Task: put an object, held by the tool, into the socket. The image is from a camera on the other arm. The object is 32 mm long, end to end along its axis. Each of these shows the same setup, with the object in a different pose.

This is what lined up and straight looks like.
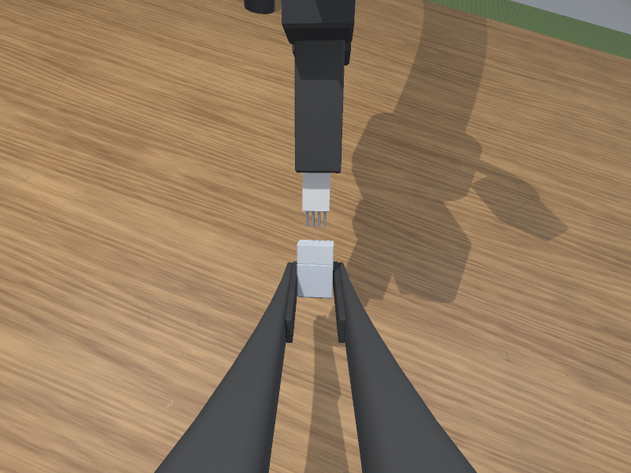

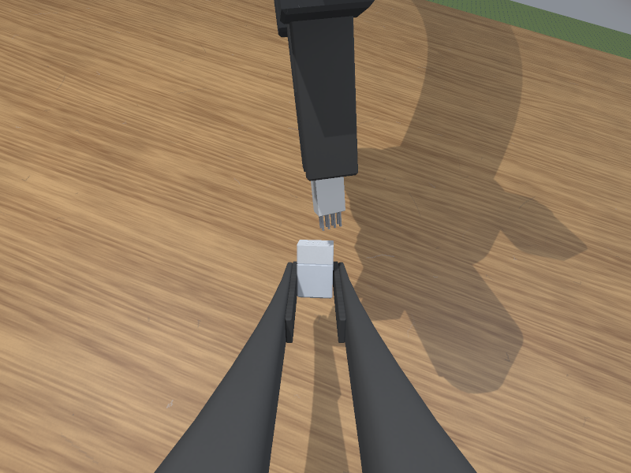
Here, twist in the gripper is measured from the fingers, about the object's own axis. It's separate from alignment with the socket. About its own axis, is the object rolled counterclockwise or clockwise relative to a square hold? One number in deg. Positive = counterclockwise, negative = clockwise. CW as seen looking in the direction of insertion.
12

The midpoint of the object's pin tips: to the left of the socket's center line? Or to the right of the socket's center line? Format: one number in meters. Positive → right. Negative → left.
0.006

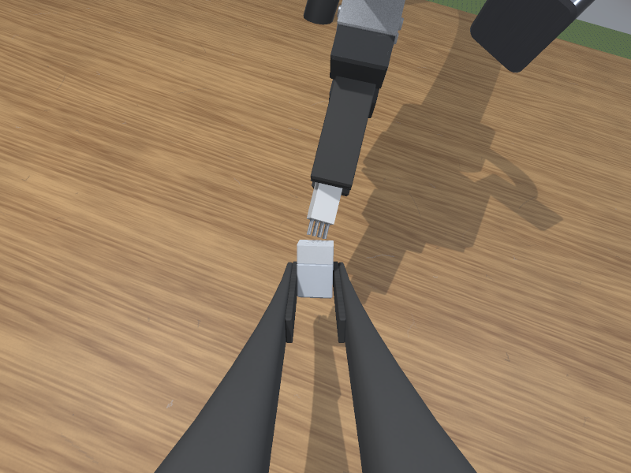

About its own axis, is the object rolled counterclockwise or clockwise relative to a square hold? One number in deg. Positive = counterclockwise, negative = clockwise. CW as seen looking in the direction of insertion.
21

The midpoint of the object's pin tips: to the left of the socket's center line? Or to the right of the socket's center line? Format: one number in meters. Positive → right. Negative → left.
0.000

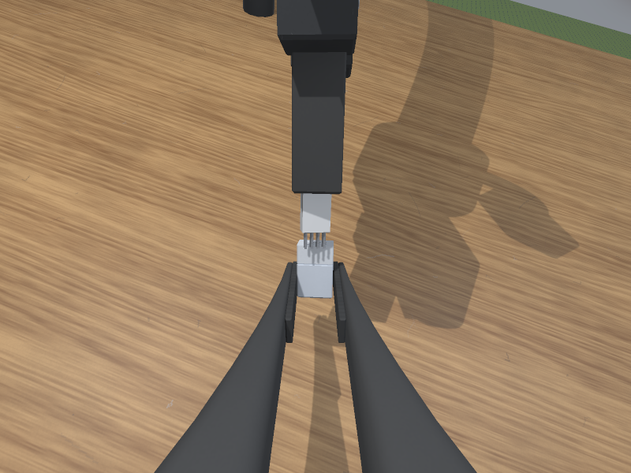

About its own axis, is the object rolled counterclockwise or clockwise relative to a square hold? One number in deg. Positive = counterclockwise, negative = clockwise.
15

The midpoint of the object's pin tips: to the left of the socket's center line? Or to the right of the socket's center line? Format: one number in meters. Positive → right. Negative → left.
-0.001

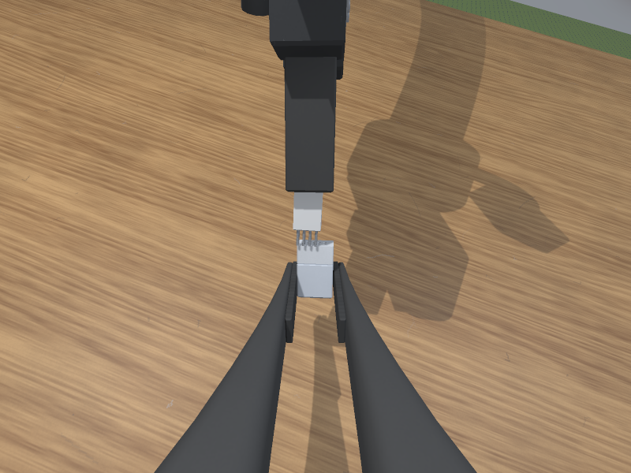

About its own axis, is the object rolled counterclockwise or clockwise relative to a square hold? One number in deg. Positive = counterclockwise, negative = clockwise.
0

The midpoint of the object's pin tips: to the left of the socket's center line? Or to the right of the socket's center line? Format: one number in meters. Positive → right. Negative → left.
-0.004

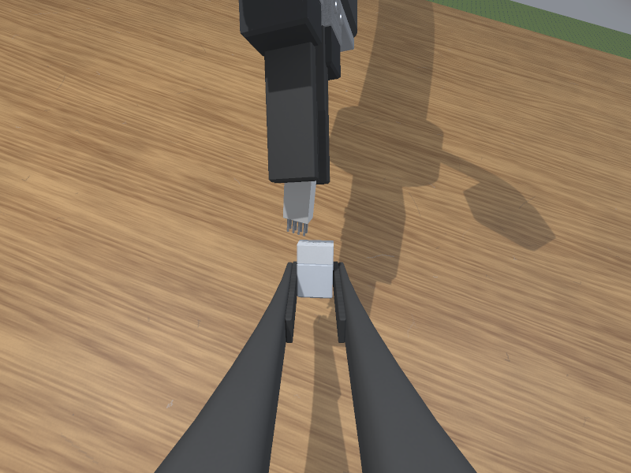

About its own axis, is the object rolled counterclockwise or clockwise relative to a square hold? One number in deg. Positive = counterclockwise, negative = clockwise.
2

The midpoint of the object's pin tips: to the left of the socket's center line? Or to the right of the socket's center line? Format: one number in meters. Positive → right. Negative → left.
-0.008

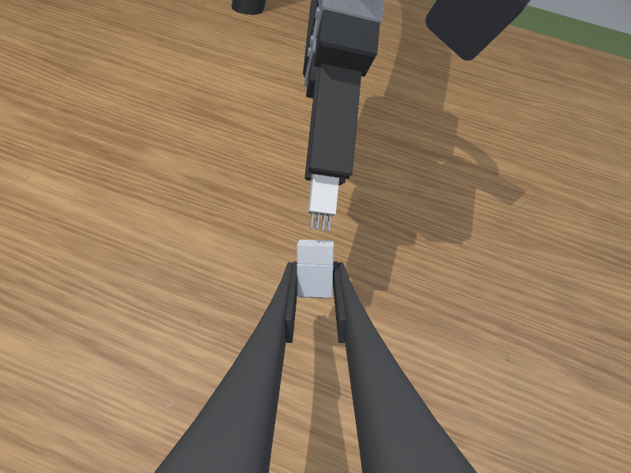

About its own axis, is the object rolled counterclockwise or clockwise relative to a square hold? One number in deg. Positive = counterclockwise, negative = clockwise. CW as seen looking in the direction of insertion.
0

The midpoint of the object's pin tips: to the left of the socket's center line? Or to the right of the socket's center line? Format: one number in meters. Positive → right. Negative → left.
0.002
